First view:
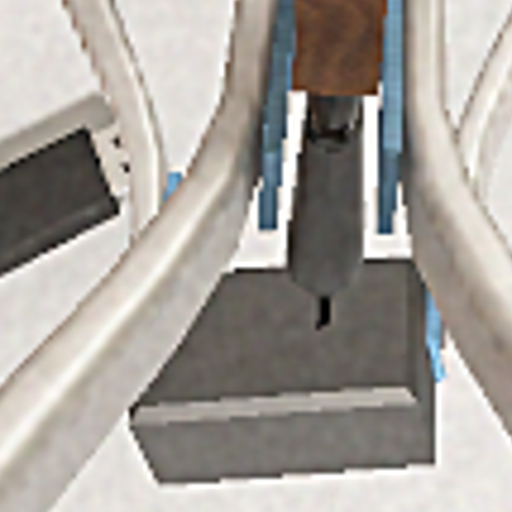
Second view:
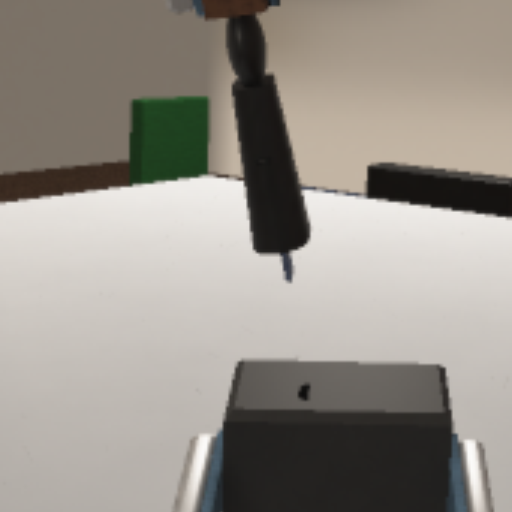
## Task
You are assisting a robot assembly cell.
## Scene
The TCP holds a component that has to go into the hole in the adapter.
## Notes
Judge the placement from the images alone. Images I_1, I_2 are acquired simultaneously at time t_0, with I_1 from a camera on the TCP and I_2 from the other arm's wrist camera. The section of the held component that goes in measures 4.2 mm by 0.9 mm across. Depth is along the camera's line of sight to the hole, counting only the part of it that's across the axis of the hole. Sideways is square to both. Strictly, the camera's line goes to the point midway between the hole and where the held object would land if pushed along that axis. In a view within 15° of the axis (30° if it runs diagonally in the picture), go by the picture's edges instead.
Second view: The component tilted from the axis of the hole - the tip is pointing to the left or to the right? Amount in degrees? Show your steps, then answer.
Tip at [289, 276]
30 mm back along its center line: [250, 66]
If it were straight, that would be at [295, 64]
The difference has a component of 45.0 px to the left
At about 7.81 px/mm, that's 45.0 / 7.81 = 5.8 mm
Its tail end leans asin(5.8 / 30) = 11° that way, so its tip points to the right
=> 11° right
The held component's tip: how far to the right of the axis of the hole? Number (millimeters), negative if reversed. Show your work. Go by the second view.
Tip at [289, 276], hole at [304, 392]
Gap along the axis ≈ 15.3 mm
Pushed straight in, it lands at [286, 376]
Its miss has a component of 17.7 px to the left
Scale that way ≈ 7.23 px/mm
Offset = 17.7 / 7.23 = 2.4 mm
=> -2.4
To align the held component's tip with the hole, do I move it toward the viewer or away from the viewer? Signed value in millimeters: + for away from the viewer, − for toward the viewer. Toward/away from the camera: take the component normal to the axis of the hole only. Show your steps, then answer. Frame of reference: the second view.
The second view: tip at [289, 276], hole at [304, 392]
The first view: tip at [323, 271], hole at [324, 308]
Let g be the gap along the axis, d the offset away from the second view's camera, and s the offset to the right in the second view
s ≈ -2.4 mm
In the second view it looks 15.5 mm out along the axis: 0.87 g + 0.49 d = 15.5
In the first view it looks 3.2 mm out along the axis: 0.49 g - 0.83 d + 0.26 s = 3.2
Solving: g = 15.3 mm, d = 4.4 mm
=> -4.4
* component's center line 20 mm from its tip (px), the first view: [330, 161]
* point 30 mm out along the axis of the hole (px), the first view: [276, 156]
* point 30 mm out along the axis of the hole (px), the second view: [310, 187]
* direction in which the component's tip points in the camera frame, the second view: [0.12, 0.94, 0.31]
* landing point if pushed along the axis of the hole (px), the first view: [346, 345]
